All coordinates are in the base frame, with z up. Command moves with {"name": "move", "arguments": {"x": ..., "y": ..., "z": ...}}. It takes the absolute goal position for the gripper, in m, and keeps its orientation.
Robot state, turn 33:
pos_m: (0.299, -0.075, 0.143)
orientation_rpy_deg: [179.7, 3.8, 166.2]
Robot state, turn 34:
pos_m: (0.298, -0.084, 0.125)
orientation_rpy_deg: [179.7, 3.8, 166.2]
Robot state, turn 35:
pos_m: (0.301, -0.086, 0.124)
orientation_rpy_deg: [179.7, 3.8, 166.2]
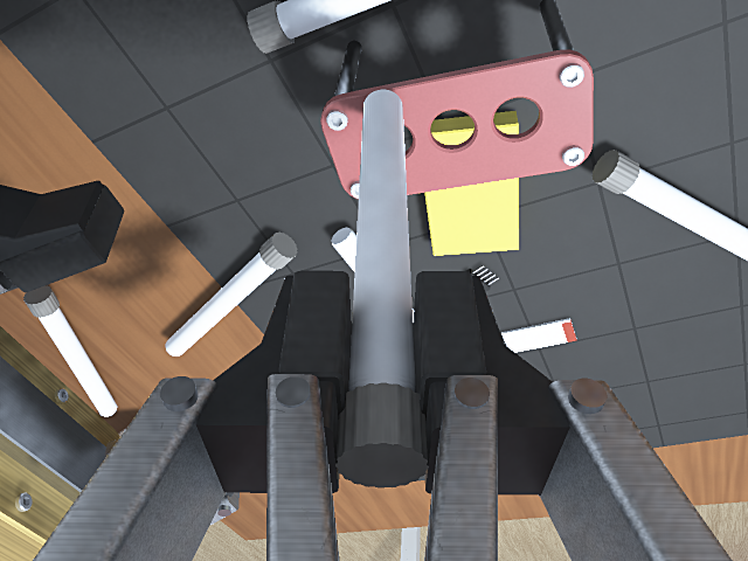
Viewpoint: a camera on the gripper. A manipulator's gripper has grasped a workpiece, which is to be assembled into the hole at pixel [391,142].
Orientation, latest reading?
[179.7, 3.8, 166.2]
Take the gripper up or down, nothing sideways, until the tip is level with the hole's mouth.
{"name": "move", "arguments": {"x": 0.301, "y": -0.086, "z": 0.121}}
